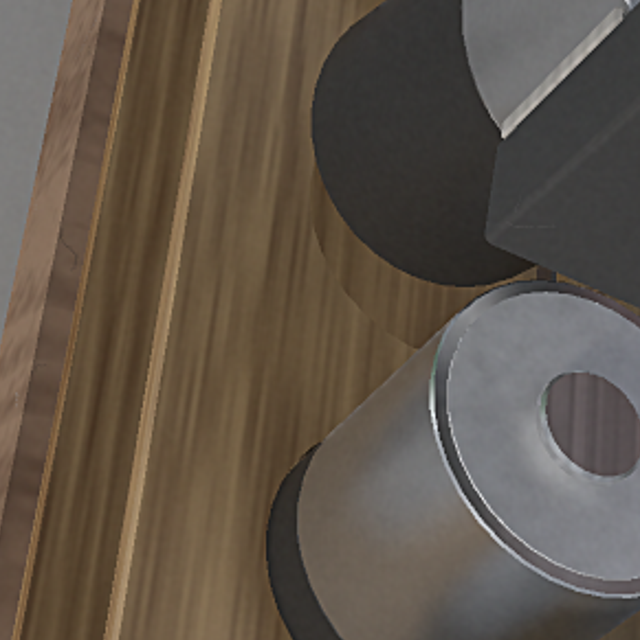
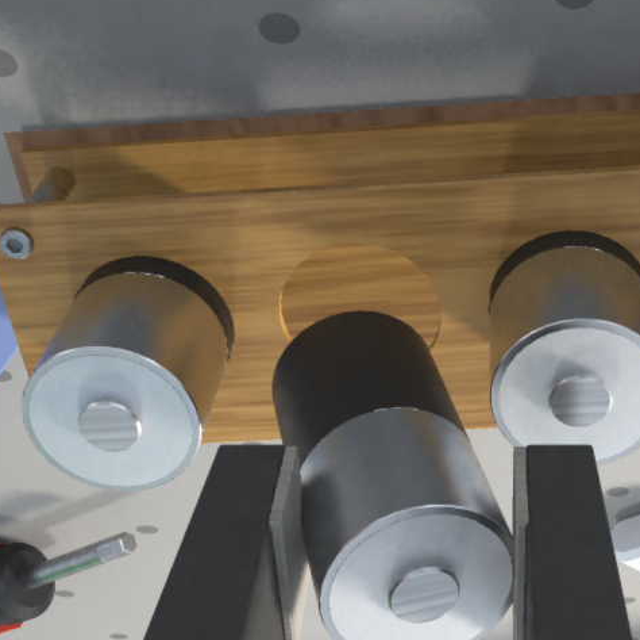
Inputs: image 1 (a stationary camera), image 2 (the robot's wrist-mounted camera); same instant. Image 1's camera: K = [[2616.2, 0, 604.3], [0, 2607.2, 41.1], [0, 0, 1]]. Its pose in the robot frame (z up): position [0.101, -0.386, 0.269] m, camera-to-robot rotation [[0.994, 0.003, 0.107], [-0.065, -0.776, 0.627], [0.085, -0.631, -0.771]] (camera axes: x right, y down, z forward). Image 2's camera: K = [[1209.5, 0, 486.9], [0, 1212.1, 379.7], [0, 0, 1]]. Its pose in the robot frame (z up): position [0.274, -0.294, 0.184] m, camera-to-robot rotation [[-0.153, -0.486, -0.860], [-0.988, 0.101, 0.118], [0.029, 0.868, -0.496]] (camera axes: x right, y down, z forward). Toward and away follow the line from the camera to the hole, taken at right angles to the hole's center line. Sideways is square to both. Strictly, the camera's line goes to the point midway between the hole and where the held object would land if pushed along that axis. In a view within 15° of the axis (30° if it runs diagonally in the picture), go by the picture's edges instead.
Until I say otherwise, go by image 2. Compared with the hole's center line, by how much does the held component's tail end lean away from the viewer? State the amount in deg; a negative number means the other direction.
-4
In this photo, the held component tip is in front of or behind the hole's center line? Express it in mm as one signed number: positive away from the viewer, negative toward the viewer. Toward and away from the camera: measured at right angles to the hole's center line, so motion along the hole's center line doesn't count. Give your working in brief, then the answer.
Image 2: tip at (354, 382), hole at (360, 315)
Image 1: tip at (447, 141), hole at (442, 230)
Let g be the gap along the axis, d the offset away from image 2's camera, and s the offset to the right in image 2
s ≈ 0.8 mm
In image 2 it looks 10.5 mm out along the axis: 0.52 g + 0.86 d = 10.5
In image 1 it looks 5.7 mm out along the axis: 0.68 g - 0.21 d - 0.7 s = 5.7
Solving: g = 10.9 mm, d = 5.6 mm
So: 5.6
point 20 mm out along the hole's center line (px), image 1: (556, 117)
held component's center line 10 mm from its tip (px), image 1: (502, 108)
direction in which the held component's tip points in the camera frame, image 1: [-0.50, 0.31, 0.81]
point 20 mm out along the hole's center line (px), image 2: (348, 383)
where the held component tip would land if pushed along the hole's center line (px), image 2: (360, 345)
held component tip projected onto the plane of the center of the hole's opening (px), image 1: (387, 203)
